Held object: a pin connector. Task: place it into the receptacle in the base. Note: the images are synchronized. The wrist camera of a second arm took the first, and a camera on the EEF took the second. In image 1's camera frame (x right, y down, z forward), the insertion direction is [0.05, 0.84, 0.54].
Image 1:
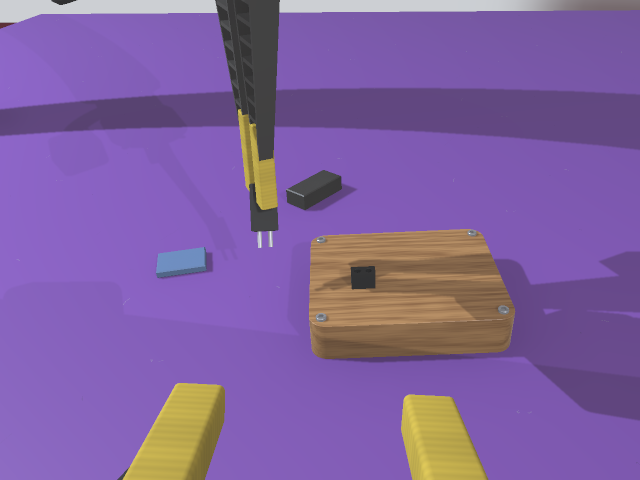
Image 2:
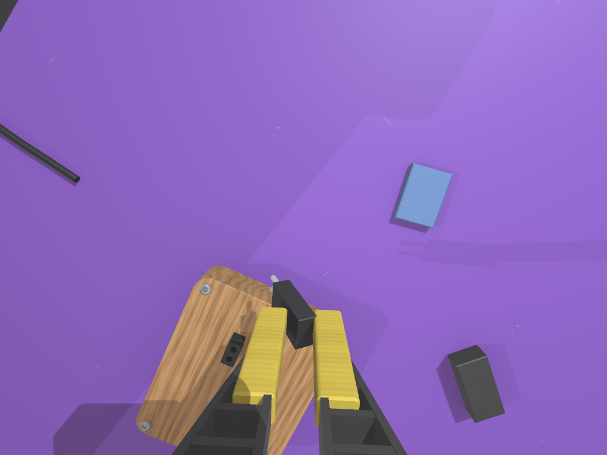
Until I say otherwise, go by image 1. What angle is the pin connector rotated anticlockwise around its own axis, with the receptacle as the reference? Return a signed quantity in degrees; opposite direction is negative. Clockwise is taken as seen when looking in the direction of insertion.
23

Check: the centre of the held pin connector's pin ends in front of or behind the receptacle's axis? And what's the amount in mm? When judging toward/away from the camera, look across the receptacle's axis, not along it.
behind, 3.8 mm

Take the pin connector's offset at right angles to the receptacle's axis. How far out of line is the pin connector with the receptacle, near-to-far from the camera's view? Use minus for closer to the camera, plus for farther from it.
+3.8 mm

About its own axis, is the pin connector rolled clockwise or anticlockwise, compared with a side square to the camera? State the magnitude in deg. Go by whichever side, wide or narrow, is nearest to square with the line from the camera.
anticlockwise, 16°

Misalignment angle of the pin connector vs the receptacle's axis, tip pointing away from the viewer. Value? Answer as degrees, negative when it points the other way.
-29

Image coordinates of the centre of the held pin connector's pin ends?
(265, 247)

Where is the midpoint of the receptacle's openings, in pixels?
(363, 270)

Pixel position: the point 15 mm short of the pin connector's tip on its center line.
(264, 214)

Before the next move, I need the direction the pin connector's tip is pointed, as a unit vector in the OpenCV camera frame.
[0.04, 1.00, 0.07]

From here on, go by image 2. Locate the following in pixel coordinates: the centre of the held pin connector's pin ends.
(272, 283)

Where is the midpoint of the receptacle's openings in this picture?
(231, 354)

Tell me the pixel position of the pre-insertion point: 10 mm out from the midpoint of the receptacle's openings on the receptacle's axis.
(225, 368)

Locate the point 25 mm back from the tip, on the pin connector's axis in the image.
(300, 325)

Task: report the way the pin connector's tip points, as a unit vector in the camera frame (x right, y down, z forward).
[-0.43, -0.38, 0.82]

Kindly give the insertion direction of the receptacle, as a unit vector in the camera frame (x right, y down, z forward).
[0.00, -0.19, 0.98]

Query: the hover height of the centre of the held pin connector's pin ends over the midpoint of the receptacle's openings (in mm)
14.2 mm

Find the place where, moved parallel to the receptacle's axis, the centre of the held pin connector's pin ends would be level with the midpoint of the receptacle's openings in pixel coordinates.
(276, 270)

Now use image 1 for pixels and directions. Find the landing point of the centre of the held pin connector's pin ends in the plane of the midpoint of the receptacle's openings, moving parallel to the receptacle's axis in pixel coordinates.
(268, 272)

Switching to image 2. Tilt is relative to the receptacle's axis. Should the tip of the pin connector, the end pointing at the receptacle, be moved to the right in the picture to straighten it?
Yes

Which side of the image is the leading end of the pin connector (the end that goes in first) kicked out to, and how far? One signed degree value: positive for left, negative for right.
28°
